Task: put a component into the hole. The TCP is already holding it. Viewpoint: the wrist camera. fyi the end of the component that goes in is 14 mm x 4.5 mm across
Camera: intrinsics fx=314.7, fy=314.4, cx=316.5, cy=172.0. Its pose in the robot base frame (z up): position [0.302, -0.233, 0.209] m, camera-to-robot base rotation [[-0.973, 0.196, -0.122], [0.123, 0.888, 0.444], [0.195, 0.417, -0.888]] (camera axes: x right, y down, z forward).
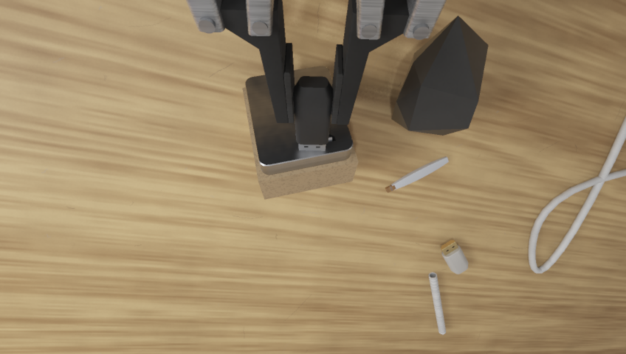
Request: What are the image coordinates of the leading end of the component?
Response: (312, 147)
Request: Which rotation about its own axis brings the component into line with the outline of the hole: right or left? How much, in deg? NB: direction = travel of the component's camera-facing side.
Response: Right, 14 degrees
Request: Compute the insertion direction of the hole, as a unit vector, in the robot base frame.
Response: [0.00, 0.78, -0.62]
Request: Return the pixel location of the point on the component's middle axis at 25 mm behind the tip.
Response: (312, 120)
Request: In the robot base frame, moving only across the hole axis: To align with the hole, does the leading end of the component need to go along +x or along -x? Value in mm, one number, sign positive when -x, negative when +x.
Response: 7
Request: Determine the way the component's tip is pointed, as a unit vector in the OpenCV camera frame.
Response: [-0.03, 0.43, 0.90]
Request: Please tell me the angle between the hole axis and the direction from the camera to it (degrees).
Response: 32 degrees
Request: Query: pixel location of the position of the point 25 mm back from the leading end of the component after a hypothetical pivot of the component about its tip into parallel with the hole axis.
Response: (312, 120)
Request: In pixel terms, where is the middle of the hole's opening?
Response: (322, 139)
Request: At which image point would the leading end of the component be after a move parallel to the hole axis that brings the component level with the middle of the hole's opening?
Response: (312, 147)
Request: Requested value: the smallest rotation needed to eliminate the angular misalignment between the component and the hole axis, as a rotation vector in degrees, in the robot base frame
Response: [0, 0, 0]
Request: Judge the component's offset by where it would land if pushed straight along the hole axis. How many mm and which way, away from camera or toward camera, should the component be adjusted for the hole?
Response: 6 mm away from the camera.
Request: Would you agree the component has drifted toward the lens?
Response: Yes
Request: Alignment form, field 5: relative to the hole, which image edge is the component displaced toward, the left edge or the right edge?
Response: Left edge
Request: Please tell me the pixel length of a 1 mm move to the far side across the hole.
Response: 1.6
